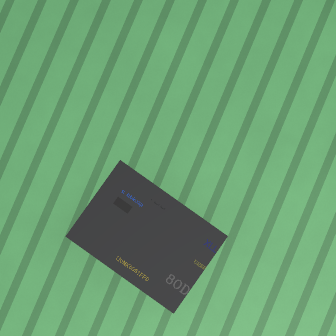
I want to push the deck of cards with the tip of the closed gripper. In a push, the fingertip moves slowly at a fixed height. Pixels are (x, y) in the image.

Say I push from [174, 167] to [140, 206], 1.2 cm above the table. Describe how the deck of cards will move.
It slides, and turns counterclockwise by about 25° (seen from above).
